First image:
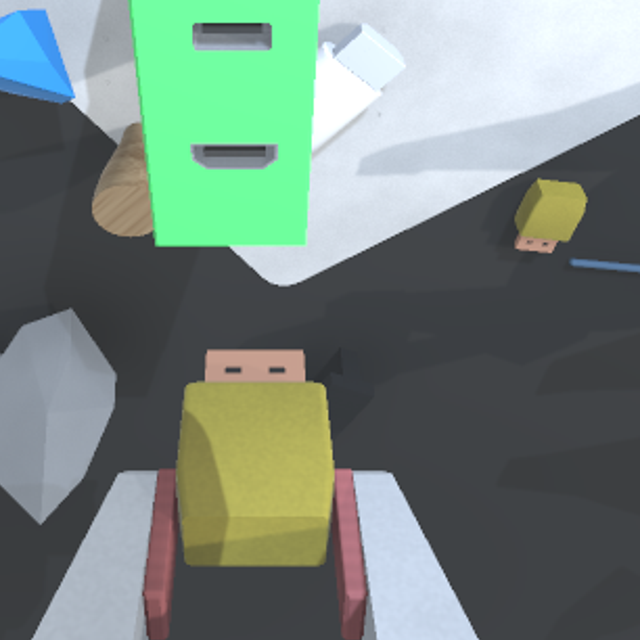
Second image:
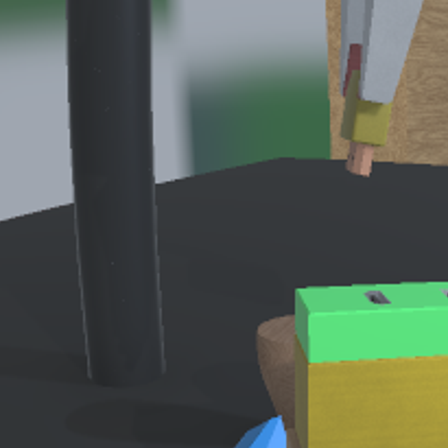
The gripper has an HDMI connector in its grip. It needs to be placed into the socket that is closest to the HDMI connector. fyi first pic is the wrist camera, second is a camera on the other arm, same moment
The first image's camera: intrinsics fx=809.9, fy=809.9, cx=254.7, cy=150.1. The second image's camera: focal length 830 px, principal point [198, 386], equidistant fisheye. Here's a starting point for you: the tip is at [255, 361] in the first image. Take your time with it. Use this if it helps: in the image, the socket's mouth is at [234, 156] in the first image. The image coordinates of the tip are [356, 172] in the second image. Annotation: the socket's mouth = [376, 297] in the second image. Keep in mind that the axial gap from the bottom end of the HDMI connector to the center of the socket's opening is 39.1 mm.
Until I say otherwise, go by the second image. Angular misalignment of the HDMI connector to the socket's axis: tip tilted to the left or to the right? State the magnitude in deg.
Left, 10.5°
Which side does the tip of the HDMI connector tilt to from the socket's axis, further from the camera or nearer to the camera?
Nearer
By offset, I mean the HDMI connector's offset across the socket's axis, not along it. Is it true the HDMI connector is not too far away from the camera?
Yes
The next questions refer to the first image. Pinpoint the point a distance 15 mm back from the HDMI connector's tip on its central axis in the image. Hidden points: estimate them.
[255, 442]
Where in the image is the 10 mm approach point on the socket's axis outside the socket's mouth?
[233, 193]
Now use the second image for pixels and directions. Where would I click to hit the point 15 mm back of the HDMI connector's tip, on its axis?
[364, 121]
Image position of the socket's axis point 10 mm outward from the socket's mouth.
[376, 265]
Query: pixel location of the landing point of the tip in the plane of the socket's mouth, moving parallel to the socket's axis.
[357, 301]
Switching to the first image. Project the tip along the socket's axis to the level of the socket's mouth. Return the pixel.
[255, 184]
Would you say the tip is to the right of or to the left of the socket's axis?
Right
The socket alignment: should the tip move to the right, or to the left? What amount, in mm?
Left, 4 mm
